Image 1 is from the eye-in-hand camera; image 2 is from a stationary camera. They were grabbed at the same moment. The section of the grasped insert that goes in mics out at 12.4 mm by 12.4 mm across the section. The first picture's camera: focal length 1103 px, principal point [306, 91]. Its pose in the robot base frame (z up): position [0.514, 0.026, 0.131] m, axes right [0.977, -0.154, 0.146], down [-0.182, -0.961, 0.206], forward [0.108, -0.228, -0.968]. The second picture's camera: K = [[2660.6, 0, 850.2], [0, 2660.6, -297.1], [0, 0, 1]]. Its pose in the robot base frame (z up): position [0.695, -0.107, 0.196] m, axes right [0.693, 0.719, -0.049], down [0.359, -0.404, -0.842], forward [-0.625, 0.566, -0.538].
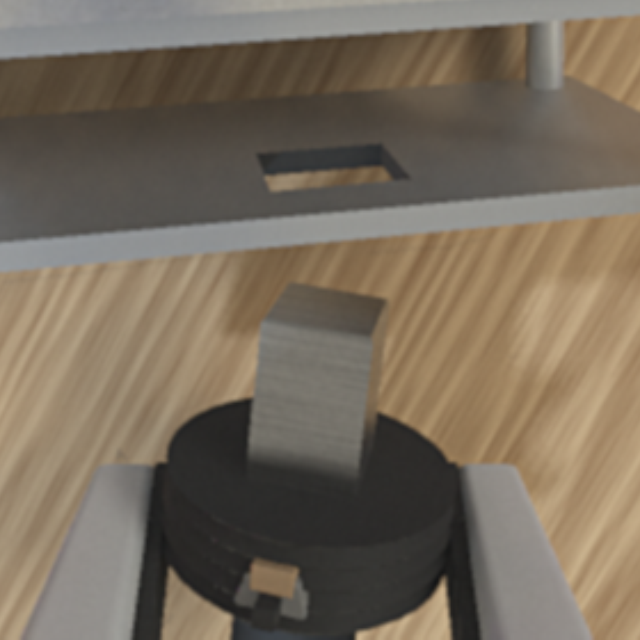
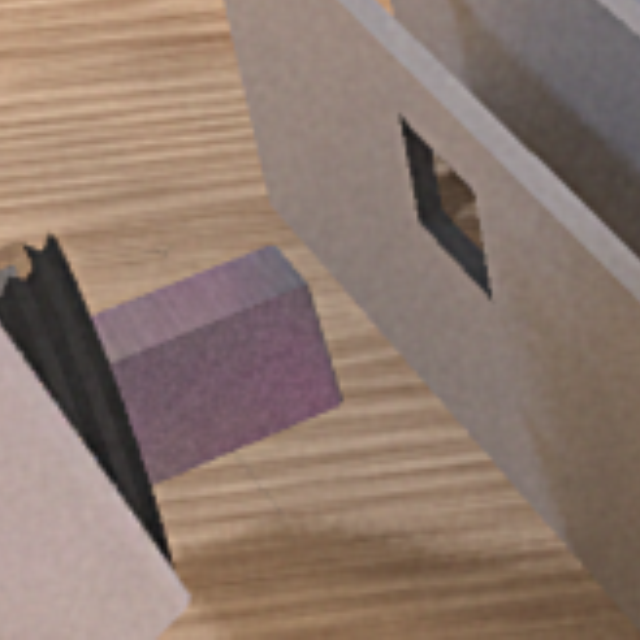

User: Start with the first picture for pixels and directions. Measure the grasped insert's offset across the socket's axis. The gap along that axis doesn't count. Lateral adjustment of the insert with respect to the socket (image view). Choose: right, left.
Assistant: Right
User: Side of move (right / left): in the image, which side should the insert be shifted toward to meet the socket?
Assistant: Right
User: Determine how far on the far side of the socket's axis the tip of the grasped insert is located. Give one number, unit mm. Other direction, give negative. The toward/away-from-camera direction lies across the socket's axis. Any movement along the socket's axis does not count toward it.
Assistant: 5.0
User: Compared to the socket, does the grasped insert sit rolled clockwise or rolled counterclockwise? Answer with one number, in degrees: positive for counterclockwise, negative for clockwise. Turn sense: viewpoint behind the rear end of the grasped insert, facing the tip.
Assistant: 21
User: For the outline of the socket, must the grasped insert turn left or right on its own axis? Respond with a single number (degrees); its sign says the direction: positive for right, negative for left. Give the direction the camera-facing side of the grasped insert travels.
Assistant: 21
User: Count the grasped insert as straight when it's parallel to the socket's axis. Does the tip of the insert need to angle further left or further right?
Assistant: Further left
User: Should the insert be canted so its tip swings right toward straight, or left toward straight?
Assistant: Left
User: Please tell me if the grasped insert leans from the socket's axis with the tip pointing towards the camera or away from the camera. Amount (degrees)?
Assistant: away, 1°
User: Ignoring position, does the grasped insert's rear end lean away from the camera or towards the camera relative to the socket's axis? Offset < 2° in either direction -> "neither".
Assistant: neither
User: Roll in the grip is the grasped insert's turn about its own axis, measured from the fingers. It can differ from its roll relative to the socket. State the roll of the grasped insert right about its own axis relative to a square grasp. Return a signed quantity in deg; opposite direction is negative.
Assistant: -13
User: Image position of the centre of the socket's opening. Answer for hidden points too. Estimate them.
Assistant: [330, 190]
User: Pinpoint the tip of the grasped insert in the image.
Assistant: [328, 307]
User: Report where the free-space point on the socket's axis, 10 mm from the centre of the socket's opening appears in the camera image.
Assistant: [334, 279]
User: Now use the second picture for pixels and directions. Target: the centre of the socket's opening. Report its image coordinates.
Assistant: [445, 207]
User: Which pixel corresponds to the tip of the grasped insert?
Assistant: [309, 322]
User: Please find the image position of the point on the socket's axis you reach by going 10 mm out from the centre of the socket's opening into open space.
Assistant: [353, 256]
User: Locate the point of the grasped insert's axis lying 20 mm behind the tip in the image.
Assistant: [100, 407]
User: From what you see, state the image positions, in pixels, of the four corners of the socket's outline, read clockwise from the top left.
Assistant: [398, 113], [474, 191], [493, 302], [418, 222]
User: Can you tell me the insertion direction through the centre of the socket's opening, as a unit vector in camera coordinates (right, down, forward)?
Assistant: [0.79, -0.36, 0.49]
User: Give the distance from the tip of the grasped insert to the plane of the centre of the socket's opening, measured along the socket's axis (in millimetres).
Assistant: 15.4 mm
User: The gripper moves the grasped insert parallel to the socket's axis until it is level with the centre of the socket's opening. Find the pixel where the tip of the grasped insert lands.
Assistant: [452, 246]
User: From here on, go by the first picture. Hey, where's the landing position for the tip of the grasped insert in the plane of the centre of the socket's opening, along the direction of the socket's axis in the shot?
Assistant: [322, 176]
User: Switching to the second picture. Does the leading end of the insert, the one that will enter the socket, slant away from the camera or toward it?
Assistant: toward
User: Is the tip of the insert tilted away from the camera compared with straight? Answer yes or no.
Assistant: no
